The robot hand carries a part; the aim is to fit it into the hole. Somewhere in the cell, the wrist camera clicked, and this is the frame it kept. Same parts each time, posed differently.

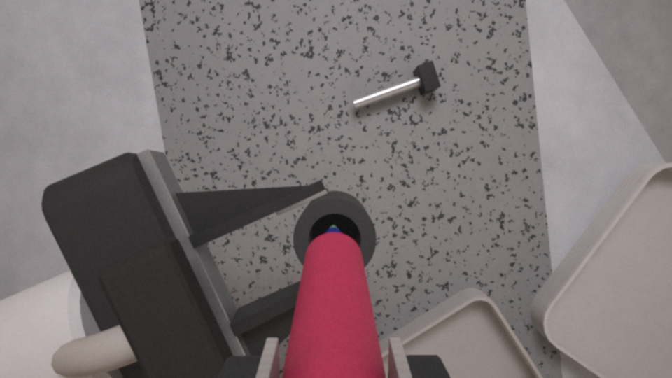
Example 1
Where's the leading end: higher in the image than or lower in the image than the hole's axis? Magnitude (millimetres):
6.3 mm higher
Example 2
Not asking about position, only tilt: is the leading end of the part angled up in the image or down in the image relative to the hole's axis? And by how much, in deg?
7° up
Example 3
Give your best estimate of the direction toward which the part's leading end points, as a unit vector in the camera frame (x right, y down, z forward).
[-0.01, -0.20, 0.98]

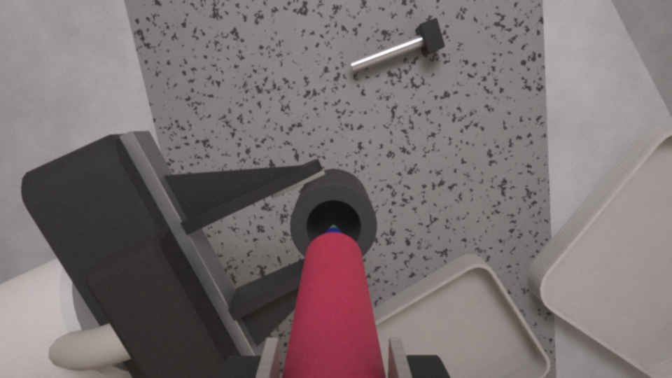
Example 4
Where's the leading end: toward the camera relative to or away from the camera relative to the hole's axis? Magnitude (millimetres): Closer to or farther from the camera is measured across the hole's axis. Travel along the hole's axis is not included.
0.0 mm
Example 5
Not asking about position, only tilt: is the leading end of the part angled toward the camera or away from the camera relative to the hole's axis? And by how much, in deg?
0°
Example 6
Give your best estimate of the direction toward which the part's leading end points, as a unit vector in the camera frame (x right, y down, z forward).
[-0.01, -0.20, 0.98]

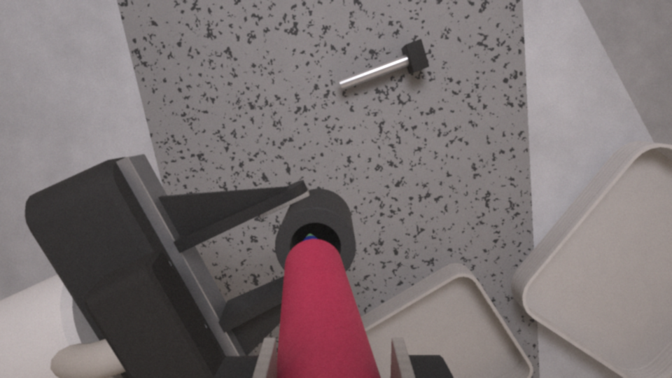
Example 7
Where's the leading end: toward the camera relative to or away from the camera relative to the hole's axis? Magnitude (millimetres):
8.0 mm toward
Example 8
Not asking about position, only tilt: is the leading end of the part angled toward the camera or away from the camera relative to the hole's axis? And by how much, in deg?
3° away
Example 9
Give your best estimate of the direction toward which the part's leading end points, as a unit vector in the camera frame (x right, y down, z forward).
[-0.10, -0.16, 0.98]

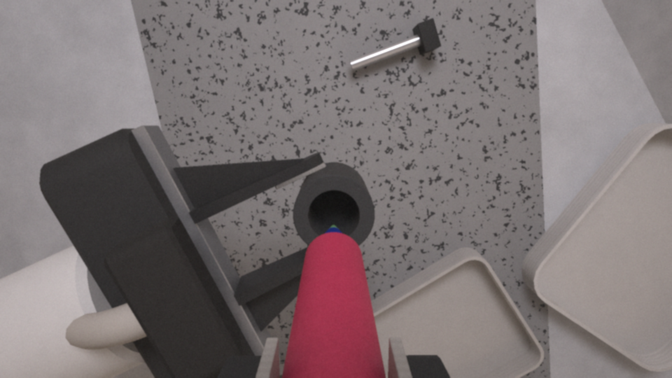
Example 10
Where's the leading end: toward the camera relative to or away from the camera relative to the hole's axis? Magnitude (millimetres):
2.0 mm away
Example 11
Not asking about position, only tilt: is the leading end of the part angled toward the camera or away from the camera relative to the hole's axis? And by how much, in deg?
0°
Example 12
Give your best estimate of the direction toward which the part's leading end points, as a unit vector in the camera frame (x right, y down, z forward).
[-0.01, -0.20, 0.98]

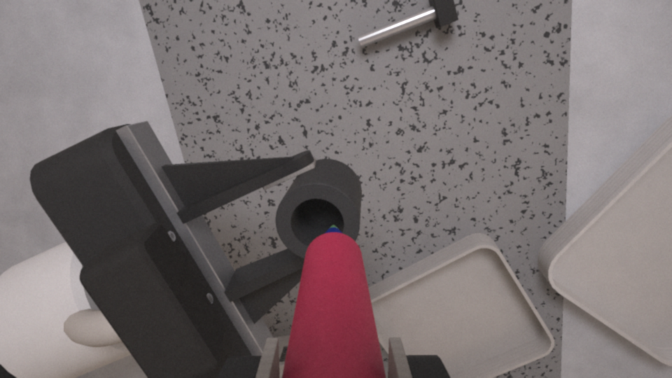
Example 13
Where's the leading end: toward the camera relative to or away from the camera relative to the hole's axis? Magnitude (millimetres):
2.1 mm toward
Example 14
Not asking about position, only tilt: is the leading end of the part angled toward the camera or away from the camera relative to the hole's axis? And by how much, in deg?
8° away
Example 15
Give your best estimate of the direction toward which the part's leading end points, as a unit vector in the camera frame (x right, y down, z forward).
[-0.01, -0.20, 0.98]

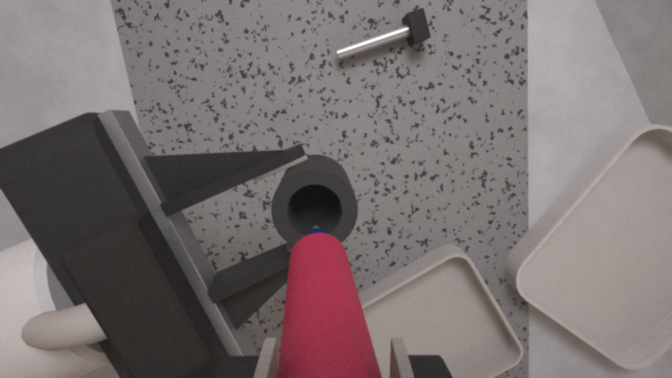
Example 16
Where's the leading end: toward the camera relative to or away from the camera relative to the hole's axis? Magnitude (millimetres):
6.0 mm away
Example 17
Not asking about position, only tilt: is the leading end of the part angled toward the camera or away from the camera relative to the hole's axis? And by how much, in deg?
1° away
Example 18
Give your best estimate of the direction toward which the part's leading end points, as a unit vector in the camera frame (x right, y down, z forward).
[-0.08, -0.19, 0.98]

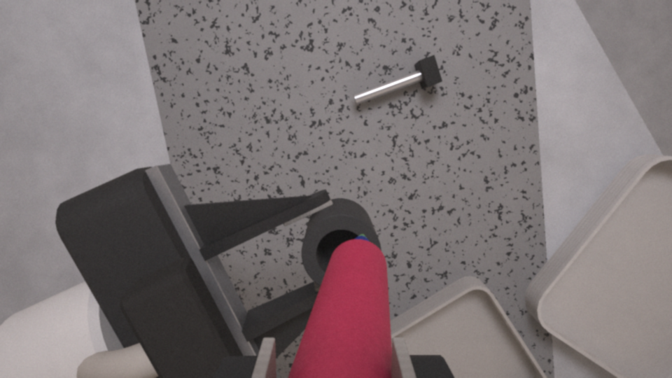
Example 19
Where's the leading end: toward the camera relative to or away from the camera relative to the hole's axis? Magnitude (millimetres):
9.9 mm toward
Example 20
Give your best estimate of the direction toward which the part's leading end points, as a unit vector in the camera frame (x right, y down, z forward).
[0.11, -0.16, 0.98]

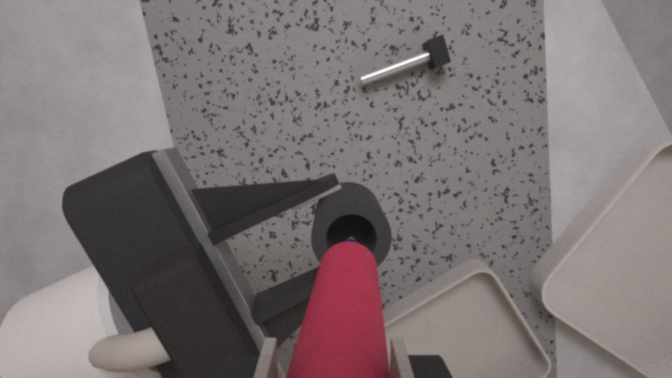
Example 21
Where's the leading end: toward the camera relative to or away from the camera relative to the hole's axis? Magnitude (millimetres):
3.7 mm toward
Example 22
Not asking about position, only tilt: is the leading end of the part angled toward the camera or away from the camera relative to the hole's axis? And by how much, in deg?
4° away
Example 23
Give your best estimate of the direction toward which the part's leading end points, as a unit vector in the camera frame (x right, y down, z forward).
[0.06, -0.15, 0.99]
